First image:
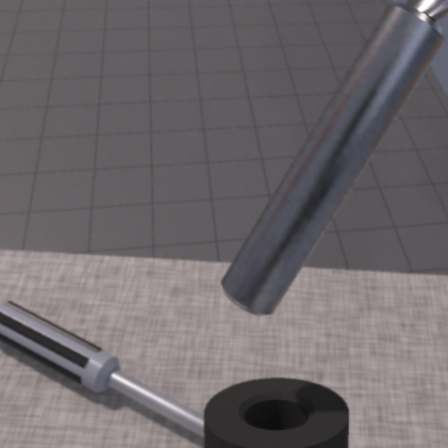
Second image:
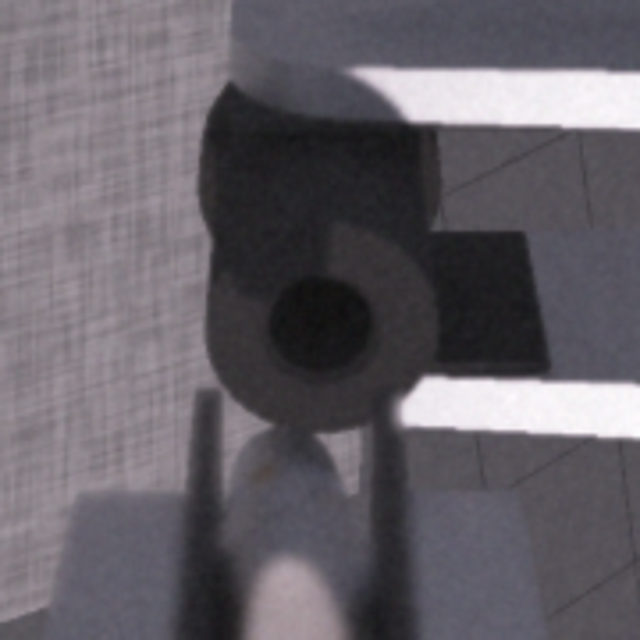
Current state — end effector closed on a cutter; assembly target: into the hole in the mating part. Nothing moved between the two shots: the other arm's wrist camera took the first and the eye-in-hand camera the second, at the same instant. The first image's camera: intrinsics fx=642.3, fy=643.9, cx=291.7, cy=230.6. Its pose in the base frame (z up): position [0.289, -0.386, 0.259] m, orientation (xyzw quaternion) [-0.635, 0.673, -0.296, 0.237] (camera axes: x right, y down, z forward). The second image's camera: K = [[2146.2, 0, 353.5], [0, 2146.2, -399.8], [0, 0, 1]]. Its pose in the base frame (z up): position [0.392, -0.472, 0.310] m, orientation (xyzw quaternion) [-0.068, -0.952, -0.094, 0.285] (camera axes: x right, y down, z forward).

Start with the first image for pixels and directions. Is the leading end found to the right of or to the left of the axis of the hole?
left
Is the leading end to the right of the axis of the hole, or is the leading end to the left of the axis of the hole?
left
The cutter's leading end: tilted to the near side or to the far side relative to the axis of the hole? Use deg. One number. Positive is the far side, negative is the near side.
2
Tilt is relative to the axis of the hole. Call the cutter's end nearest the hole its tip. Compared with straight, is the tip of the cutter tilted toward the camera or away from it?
The tip is tilted 2° away from the camera.
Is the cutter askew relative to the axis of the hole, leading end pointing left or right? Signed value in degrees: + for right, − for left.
-31
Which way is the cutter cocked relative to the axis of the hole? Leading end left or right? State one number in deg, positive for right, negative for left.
-31
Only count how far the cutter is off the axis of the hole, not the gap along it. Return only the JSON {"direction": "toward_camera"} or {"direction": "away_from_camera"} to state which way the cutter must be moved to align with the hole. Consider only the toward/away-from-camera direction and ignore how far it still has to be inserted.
{"direction": "toward_camera"}
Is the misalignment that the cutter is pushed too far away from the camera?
Yes
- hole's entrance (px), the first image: (276, 410)
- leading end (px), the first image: (244, 300)
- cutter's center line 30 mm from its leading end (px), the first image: (392, 60)
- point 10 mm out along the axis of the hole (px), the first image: (276, 325)
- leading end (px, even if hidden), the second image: (284, 482)
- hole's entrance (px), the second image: (321, 329)
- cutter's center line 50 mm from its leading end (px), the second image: (291, 574)
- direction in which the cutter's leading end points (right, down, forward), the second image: [-0.04, 0.31, 0.95]
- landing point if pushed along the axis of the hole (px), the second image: (285, 375)
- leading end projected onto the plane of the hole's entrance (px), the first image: (246, 399)
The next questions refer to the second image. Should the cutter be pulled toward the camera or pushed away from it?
pulled
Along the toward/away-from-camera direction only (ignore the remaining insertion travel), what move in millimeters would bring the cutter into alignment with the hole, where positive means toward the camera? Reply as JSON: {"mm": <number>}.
{"mm": 3.5}
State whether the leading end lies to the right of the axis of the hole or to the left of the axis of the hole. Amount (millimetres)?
left, 2.4 mm
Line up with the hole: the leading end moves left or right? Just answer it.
right
